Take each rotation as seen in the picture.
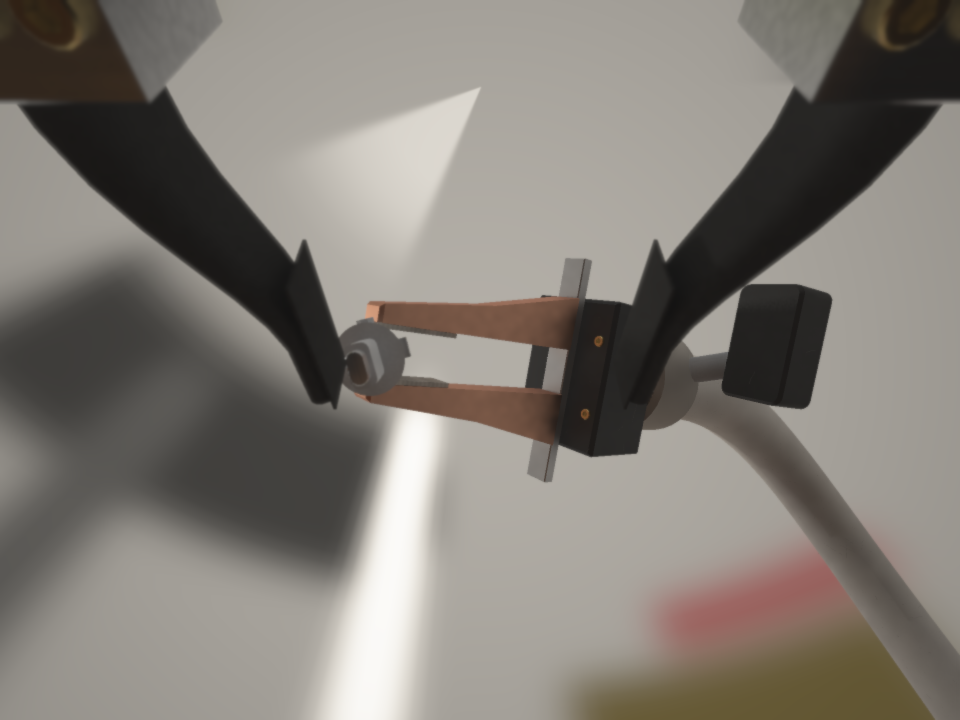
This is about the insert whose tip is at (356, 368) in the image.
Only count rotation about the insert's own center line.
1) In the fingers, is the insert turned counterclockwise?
yes
